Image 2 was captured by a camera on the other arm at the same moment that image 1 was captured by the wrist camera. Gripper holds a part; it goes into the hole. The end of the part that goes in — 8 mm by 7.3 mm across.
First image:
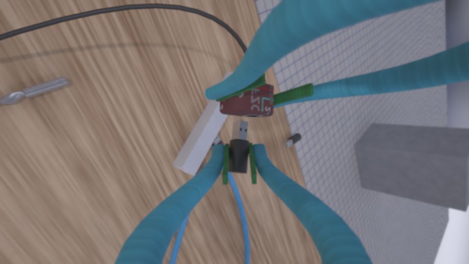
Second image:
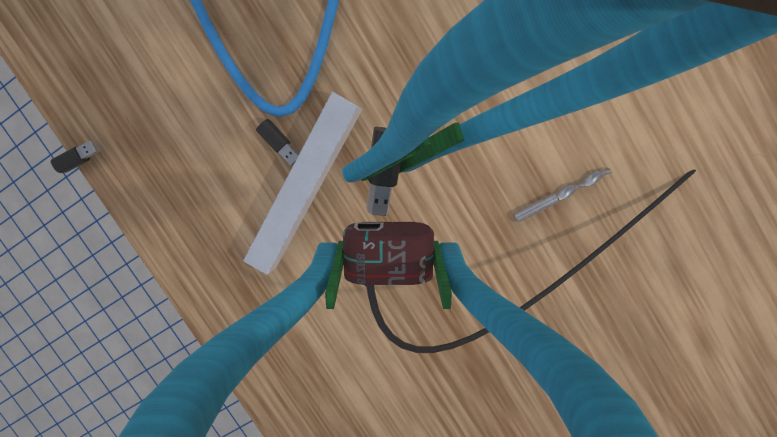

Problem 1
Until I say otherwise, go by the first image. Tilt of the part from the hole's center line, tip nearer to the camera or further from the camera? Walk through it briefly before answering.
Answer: If it were straight, the part would be seen about 85° from end-on
It's seen about 76° from end-on
Its back end leans 85 - 76 = 9° nearer to the camera, so its tip points further from the camera
Answer: further
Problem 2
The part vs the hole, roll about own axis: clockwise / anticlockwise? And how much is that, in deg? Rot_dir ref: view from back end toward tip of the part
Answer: anticlockwise, 10 degrees
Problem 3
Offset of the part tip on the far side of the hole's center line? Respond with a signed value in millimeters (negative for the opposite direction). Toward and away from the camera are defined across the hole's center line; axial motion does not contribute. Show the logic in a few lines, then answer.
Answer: The first image: tip at [241, 121], hole at [253, 116]
The second image: tip at [377, 212], hole at [368, 226]
Let g be the gap along the axis, d the offset away from the first image's camera, and s the offset to the right in the first image
s ≈ -7.3 mm
In the first image it looks 3.8 mm out along the axis: 0.99 g + 0.12 d = 3.8
In the second image it looks 3.5 mm across the axis (right is positive): -0.6 d - 0.8 s = 3.5
Solving: g = 3.4 mm, d = 3.9 mm
Answer: 3.9
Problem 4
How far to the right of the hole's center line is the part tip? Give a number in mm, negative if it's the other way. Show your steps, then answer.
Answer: Tip at [241, 121], hole at [253, 116]
Gap along the axis ≈ 3.4 mm
Pushed straight in, it lands at [241, 116]
Its miss has a component of 11.7 px to the left
Scale that way ≈ 1.61 px/mm
Offset = 11.7 / 1.61 = 7.3 mm
Answer: -7.3
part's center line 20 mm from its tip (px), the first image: [238, 153]
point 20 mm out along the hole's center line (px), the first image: [252, 148]
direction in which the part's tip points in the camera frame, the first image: [0.09, -0.98, 0.20]
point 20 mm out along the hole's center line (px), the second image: [368, 172]
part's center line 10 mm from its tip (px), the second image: [381, 187]
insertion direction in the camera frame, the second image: [0.00, 0.96, 0.27]
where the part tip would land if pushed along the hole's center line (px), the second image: [377, 220]
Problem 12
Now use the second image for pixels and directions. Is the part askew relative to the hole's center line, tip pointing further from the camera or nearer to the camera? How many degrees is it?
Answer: further, 4 degrees
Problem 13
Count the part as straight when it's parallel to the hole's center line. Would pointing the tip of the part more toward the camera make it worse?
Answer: No
